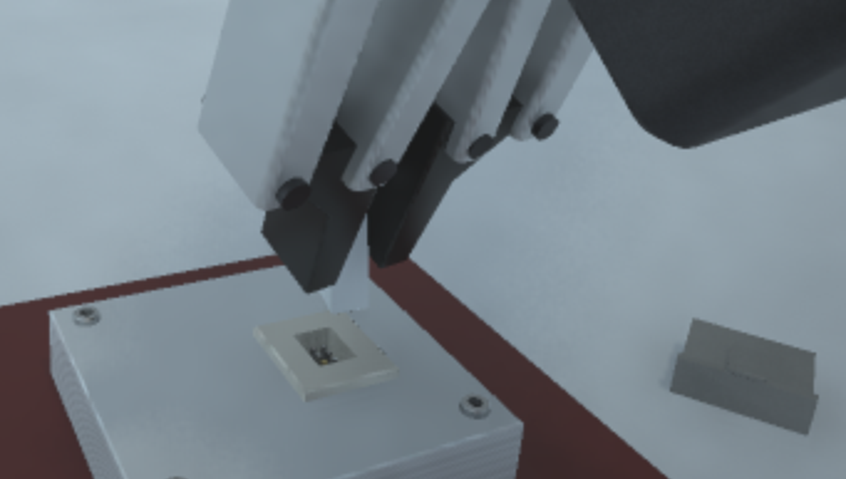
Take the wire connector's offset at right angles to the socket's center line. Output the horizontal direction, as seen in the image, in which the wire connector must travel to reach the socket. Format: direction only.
left
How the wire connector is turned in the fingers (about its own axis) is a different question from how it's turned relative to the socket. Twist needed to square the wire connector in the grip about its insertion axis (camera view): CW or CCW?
CCW
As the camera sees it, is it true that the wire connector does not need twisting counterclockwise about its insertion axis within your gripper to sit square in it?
No
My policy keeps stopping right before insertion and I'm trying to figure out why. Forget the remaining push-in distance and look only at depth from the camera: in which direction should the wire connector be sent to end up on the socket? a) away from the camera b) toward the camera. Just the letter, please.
b
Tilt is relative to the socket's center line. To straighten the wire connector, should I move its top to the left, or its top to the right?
Top to the right
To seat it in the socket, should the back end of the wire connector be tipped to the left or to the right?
right
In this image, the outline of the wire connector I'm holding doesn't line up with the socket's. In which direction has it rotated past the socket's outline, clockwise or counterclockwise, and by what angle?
Clockwise, 12°.
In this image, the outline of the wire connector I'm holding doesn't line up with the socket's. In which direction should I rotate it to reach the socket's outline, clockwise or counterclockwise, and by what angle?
Counterclockwise, 12°.
